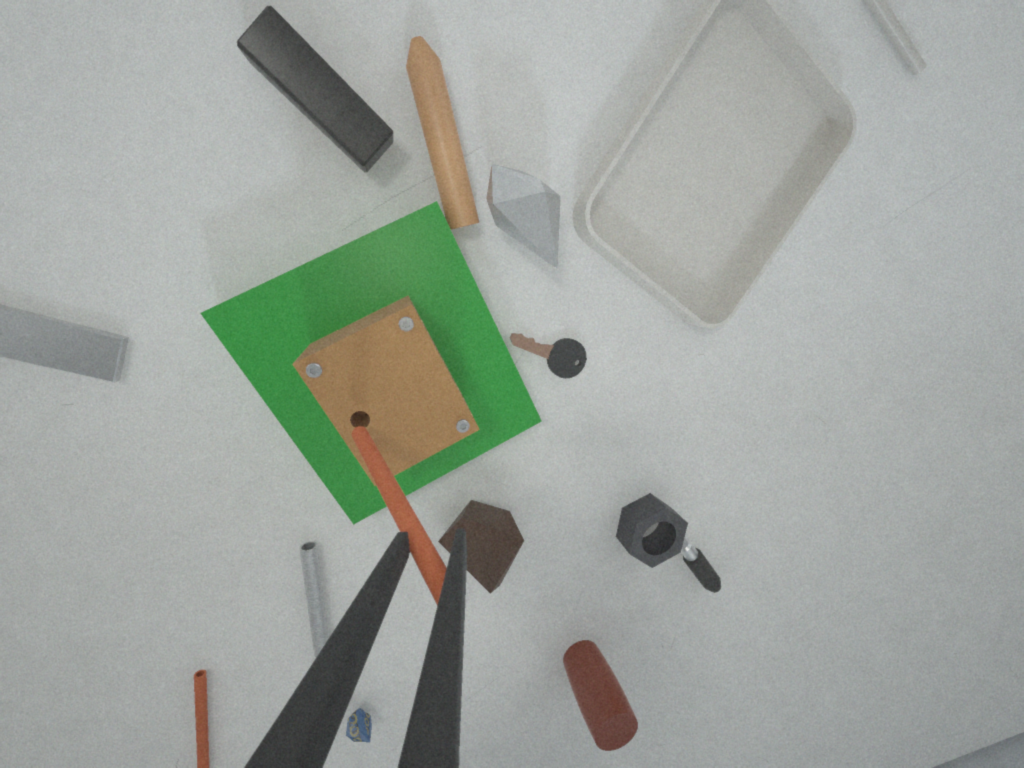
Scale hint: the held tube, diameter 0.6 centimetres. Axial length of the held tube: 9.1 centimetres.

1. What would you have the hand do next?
Swing the held tube's back end 16.5 deg to the left and 2.4 deg toward the viewer, pivoting on its tip. Move the held tube 0.6 mm to the left and 2.8 mm toward the viewer. Then slide it straight in.
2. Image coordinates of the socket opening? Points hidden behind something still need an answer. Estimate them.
(360, 420)
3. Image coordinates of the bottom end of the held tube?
(359, 433)
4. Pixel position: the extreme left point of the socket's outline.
(350, 418)
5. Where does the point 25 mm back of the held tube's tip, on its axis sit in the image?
(376, 464)
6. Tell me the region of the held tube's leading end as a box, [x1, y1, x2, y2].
[351, 426, 367, 440]
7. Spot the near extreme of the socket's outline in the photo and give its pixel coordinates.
(361, 411)
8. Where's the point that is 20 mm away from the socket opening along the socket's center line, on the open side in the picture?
(356, 438)
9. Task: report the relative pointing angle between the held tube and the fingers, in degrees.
31.9
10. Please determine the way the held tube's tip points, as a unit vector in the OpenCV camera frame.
[-0.51, -0.34, 0.79]
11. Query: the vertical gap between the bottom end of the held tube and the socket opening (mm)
7.4
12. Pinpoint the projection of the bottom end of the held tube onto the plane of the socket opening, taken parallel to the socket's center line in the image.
(360, 426)
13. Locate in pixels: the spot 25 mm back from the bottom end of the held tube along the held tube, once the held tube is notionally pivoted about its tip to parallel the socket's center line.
(354, 460)
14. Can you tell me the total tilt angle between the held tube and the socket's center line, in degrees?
16.6
